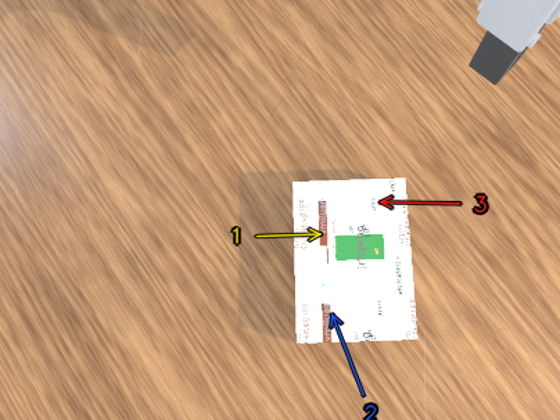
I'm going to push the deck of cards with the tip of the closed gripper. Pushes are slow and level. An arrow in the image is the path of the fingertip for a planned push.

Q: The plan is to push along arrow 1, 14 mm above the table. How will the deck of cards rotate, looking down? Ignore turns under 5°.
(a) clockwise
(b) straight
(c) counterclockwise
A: a
